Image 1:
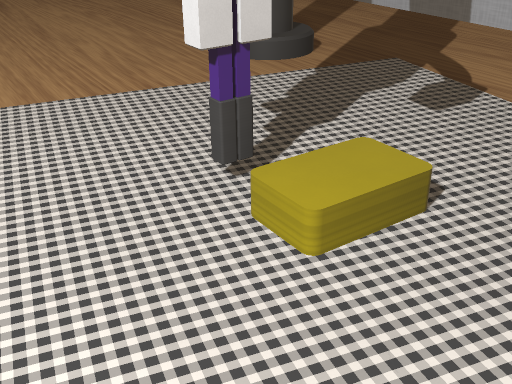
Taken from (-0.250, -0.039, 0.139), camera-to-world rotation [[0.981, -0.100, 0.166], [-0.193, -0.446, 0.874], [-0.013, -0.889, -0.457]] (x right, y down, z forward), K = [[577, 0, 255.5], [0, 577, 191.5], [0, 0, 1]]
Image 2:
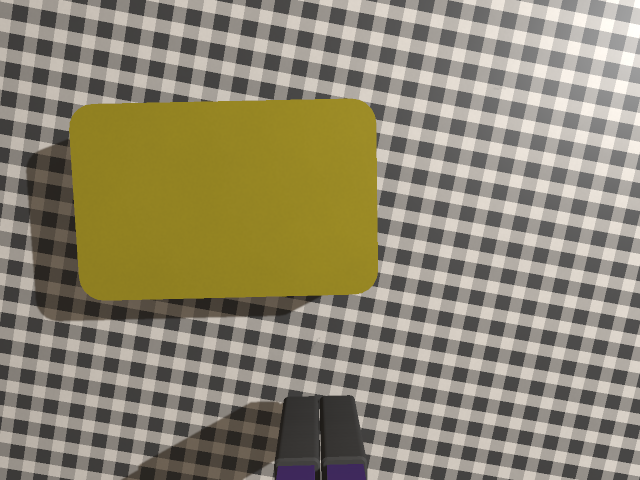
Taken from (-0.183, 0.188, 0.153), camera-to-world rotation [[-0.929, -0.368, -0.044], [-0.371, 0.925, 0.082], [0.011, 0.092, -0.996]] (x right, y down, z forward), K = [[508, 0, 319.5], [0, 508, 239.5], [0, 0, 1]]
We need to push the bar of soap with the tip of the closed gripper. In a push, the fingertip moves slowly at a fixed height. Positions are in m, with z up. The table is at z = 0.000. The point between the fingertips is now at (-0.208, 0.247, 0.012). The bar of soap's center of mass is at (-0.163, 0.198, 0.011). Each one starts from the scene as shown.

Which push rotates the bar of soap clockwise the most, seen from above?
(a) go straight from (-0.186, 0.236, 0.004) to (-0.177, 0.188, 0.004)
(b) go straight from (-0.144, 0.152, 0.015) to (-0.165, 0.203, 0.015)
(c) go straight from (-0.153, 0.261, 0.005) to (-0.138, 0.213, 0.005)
(c)
